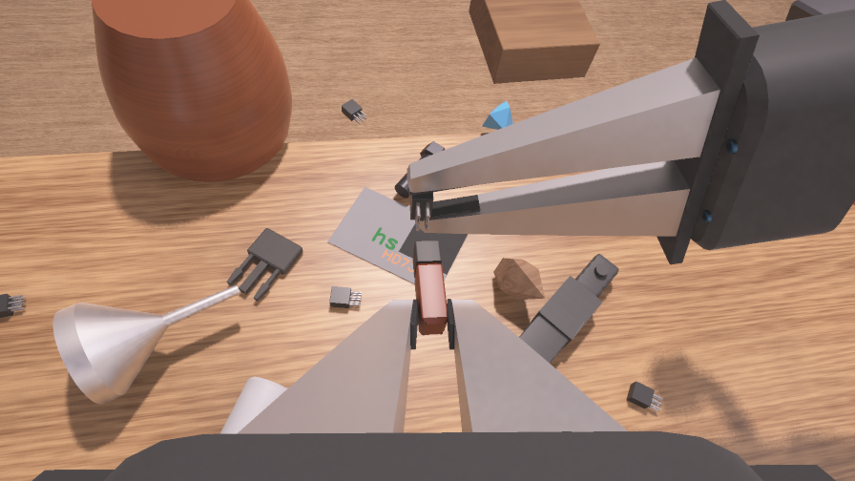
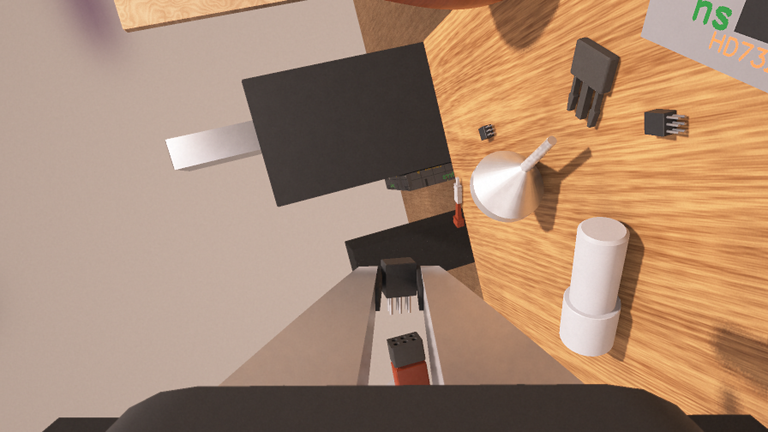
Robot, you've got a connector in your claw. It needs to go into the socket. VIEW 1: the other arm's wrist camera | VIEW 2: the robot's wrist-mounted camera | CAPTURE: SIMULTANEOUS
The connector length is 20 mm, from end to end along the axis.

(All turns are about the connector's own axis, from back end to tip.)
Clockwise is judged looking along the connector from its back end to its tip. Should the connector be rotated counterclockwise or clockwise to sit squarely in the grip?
Clockwise
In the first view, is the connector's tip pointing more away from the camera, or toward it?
Toward
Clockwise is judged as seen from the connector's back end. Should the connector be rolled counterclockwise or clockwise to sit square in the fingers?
Clockwise
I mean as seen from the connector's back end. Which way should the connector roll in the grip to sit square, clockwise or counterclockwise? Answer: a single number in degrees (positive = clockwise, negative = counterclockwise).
14
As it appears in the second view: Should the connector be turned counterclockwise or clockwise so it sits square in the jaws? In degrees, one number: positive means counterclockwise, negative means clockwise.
-14
